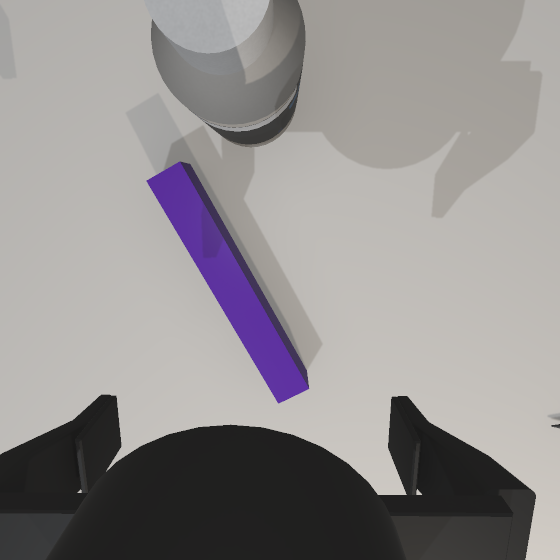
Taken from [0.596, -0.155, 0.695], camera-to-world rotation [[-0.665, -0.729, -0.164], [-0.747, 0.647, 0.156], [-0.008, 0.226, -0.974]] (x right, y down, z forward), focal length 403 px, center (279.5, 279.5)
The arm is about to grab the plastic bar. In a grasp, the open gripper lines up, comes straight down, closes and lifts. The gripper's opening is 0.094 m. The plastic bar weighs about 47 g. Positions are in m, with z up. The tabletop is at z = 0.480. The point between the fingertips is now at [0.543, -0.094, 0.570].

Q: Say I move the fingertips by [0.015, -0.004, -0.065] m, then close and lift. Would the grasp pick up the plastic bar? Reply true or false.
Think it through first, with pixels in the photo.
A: Open fingertips: [156, 321] and [344, 322]
Their height above the table: 0.024 m
Way in: clear.
Between the pads: nothing. They close 0.002 m short of it.
Answer: false

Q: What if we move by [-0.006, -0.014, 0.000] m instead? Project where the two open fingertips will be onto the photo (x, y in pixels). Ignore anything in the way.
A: [158, 408] and [430, 409]

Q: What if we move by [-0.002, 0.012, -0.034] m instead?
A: [135, 396] and [350, 397]

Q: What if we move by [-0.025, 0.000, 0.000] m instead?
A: [170, 467] and [433, 469]
